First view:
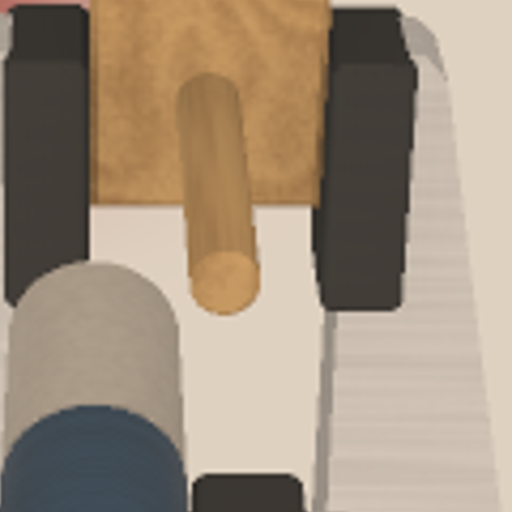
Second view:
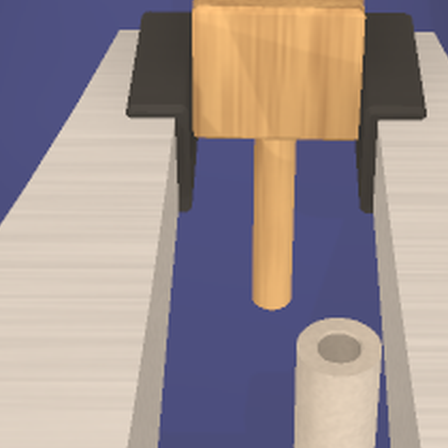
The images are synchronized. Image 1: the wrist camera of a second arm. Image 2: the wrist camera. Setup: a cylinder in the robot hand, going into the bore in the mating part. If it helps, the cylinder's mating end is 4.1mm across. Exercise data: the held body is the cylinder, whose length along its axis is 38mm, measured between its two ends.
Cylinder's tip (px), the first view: (225, 287)
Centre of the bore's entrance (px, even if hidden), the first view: (93, 339)
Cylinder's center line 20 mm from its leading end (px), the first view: (210, 133)
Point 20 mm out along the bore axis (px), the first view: (94, 184)
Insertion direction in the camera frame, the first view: [0.01, 0.57, -0.82]
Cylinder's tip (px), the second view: (271, 300)
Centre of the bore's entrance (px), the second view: (339, 346)
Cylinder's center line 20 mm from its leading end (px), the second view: (275, 140)
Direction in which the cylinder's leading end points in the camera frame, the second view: [-0.03, 0.85, 0.52]
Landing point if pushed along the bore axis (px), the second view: (270, 346)
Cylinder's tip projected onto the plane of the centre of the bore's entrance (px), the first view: (230, 341)
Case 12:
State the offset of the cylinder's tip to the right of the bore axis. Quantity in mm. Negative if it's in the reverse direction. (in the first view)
7
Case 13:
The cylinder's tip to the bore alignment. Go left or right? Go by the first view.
Left
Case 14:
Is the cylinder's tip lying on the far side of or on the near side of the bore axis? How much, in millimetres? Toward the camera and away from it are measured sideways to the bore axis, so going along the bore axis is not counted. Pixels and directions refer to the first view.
0 mm
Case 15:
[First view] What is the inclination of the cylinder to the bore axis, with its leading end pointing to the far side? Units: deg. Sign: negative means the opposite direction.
2
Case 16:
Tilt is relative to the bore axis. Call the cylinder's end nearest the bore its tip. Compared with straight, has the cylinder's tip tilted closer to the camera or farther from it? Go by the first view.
Farther from the camera.
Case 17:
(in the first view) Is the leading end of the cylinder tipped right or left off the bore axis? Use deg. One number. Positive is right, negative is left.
0
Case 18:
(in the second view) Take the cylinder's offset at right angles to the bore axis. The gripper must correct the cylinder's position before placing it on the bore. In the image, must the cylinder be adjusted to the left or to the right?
To the right
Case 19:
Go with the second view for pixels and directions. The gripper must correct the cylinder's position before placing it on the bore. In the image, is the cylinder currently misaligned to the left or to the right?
To the left
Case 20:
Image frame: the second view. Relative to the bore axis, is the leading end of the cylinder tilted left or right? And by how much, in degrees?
0°
